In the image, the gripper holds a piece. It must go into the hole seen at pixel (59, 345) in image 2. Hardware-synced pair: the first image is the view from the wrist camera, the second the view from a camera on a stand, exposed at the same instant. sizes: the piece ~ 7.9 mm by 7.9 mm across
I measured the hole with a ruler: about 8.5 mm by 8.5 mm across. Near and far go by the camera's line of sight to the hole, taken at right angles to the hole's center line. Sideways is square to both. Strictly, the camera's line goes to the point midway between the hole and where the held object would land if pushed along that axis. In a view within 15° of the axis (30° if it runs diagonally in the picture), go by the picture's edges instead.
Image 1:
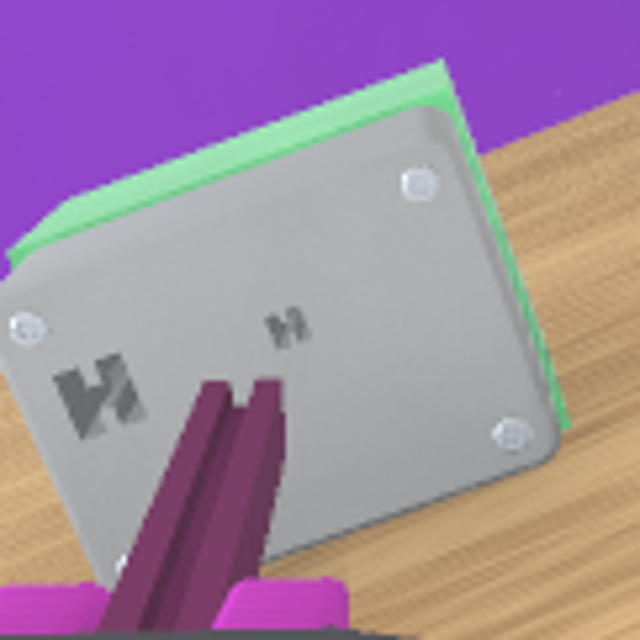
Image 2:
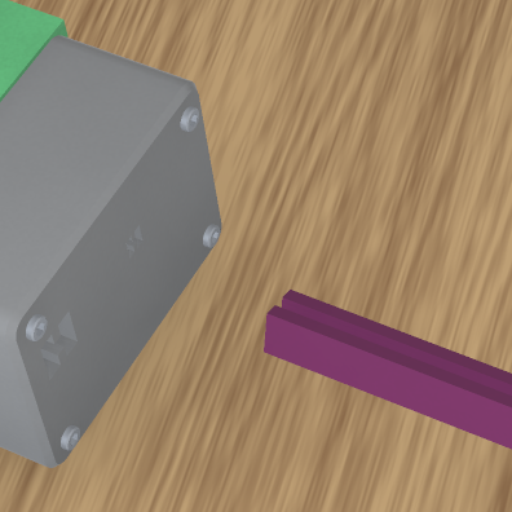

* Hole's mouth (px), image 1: (100, 397)
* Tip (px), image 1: (245, 417)
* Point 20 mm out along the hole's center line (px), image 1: (70, 445)
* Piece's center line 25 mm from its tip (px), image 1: (221, 492)
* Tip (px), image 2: (277, 320)
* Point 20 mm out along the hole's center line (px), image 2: (165, 388)
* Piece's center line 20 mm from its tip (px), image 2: (386, 362)
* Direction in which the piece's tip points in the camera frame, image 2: [-0.89, -0.34, 0.30]
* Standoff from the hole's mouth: 28.9 mm
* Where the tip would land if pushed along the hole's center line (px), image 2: (125, 262)
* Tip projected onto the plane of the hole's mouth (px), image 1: (266, 351)
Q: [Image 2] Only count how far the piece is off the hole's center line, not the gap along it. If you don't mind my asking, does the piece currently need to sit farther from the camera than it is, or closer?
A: closer
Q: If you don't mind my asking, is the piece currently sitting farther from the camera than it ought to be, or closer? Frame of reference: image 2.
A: farther
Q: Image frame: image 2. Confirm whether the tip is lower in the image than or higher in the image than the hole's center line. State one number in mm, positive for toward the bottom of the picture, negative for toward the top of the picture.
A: -16.7
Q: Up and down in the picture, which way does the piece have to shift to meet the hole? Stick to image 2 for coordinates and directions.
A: Down
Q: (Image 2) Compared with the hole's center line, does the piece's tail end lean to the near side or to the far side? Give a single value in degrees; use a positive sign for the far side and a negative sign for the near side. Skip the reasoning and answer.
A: 0
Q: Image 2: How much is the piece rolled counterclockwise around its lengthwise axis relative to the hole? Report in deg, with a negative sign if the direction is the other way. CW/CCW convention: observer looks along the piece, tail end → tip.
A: -19
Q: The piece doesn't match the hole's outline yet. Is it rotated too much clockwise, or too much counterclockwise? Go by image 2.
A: It's rotated too much clockwise.
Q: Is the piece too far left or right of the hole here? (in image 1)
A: right
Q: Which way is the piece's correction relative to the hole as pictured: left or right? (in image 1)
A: Left
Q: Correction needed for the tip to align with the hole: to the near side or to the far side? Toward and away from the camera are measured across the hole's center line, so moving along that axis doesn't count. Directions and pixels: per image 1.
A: Far side
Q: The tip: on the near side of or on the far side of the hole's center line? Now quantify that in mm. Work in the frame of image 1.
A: 13.7 mm to the near side
